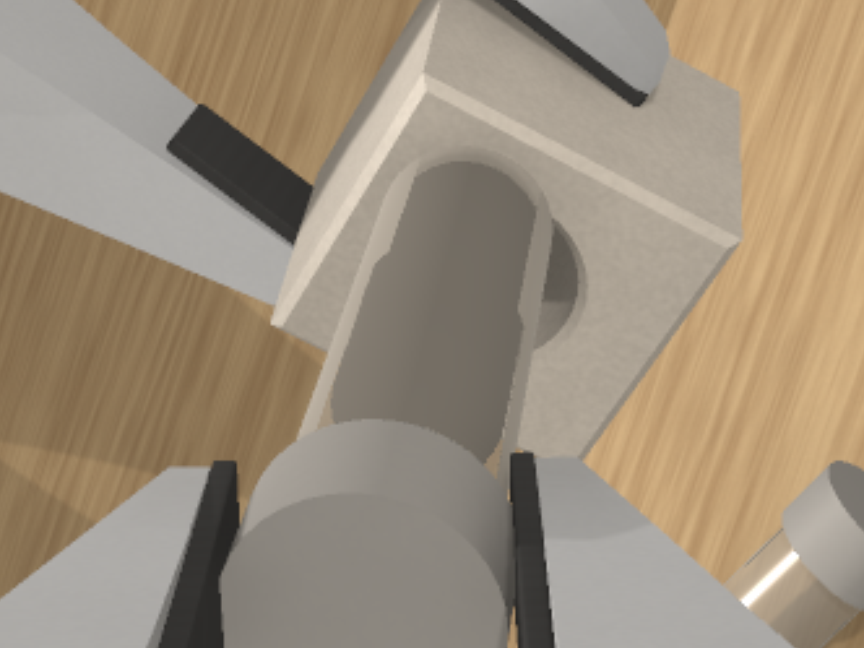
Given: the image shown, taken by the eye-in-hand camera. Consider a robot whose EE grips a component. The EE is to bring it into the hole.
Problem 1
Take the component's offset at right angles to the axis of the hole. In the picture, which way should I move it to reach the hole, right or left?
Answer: right
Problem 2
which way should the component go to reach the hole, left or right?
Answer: right
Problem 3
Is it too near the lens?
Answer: Yes
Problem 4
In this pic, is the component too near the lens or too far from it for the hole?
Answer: Too near
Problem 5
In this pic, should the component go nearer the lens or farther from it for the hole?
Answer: Farther
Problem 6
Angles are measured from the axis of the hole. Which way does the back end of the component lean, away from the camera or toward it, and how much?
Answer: Toward the camera, 7.9 degrees.
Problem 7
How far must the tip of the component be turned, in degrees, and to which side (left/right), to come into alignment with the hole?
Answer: 1.6 degrees, left
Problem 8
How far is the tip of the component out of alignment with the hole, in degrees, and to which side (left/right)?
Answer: 1.6 degrees, right
